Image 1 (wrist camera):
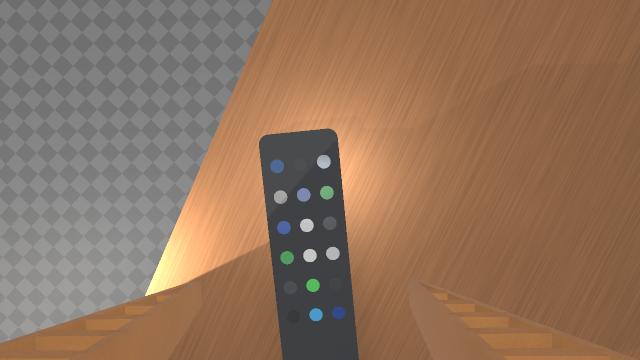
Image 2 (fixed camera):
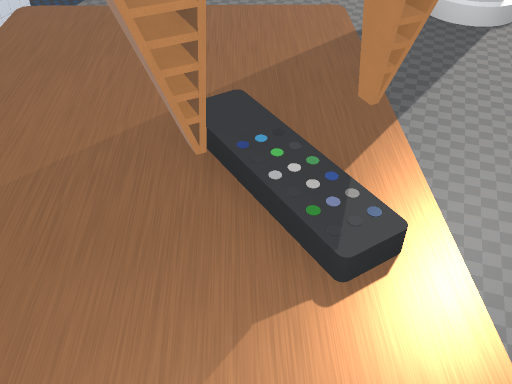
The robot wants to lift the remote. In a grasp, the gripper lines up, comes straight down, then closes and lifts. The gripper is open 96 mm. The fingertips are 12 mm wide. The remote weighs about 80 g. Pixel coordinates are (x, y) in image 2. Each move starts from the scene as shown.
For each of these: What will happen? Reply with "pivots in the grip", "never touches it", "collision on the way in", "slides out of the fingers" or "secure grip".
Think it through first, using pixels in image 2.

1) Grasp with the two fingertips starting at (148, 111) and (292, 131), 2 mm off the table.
Way in: clear.
The fingers overlap it by 14 mm from their tips.
They meet a corner or a slope.
That's too steep for friction to hold.
Answer: slides out of the fingers

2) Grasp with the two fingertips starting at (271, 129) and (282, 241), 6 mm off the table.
Way in: a finger hits the remote at (274, 116).
Answer: collision on the way in
